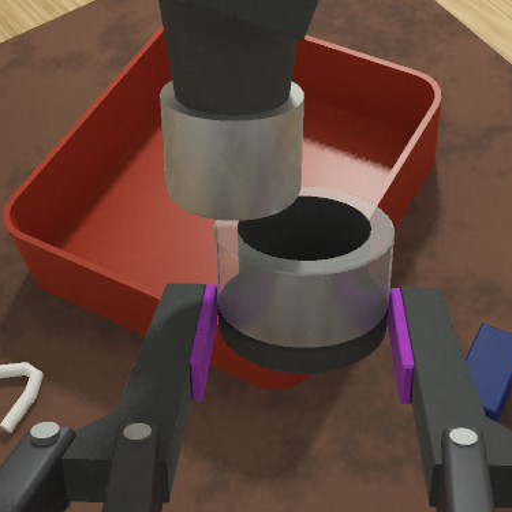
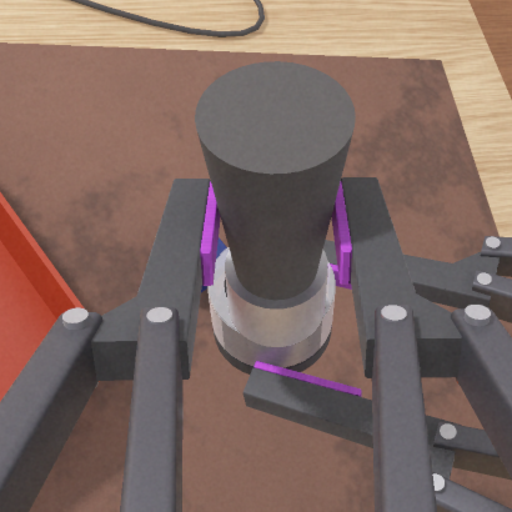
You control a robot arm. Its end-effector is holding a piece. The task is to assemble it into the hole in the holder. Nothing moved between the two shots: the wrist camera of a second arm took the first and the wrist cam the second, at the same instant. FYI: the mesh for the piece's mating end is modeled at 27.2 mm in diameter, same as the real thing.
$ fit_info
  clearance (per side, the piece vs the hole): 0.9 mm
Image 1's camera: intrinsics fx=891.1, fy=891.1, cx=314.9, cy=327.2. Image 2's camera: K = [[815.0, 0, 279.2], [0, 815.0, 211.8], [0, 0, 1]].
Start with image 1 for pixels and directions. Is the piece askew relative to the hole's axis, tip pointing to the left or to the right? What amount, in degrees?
1° left
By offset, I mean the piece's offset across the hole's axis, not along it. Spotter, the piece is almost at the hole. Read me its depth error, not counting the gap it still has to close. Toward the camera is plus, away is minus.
+6.2 mm
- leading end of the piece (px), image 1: (234, 190)
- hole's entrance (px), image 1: (304, 226)
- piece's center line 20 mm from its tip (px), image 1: (232, 94)
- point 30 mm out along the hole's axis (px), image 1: (306, 91)
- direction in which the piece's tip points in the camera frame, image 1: [-0.04, 0.82, 0.57]
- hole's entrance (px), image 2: (271, 282)
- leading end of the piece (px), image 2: (276, 307)
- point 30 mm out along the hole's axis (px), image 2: (270, 222)
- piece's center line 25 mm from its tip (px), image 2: (276, 254)
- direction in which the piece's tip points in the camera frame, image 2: [0.00, 0.63, 0.78]
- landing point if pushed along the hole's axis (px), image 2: (276, 328)
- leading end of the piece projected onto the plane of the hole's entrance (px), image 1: (235, 240)
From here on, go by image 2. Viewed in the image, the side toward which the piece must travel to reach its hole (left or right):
Left
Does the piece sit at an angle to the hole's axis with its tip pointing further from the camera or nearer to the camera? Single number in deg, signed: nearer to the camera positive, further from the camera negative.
1
